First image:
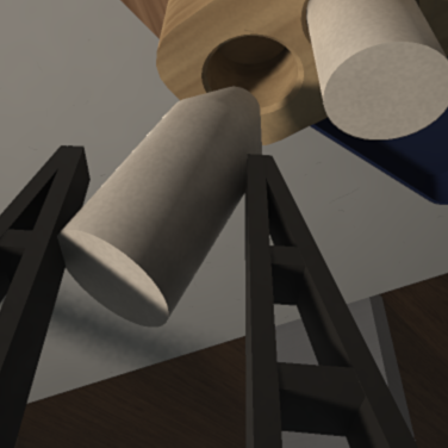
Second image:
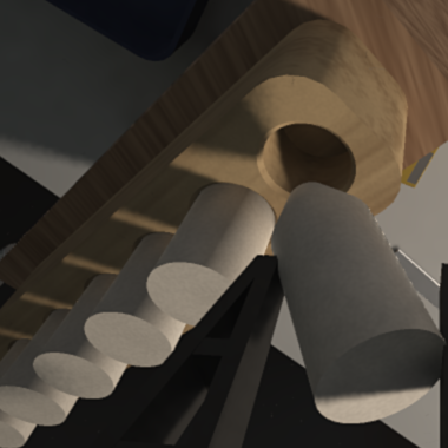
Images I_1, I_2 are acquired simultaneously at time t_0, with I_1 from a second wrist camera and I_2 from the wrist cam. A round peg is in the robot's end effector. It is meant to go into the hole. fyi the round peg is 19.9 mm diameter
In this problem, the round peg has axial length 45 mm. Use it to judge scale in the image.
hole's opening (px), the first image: (251, 77)
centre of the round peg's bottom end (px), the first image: (240, 104)
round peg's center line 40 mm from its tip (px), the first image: (127, 256)
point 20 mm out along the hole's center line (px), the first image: (253, 140)
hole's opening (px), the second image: (306, 165)
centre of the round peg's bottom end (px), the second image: (309, 200)
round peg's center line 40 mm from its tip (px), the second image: (373, 353)
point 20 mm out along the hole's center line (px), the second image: (285, 223)
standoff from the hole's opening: 11.1 mm
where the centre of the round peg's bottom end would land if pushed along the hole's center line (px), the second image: (318, 170)
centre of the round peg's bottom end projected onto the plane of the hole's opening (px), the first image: (240, 72)

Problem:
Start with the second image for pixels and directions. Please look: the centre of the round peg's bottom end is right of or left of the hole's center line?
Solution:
right

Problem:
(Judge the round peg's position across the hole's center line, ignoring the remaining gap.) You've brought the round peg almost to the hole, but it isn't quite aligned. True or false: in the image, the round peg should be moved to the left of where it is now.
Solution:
True

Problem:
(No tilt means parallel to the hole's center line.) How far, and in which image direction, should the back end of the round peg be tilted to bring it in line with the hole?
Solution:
23° to the left

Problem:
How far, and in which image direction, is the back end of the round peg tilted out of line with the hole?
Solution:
23° to the right

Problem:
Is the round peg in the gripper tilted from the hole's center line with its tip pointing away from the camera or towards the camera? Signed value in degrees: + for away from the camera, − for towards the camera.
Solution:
10

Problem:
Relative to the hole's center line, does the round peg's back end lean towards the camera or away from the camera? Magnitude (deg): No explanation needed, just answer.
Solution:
towards, 10°
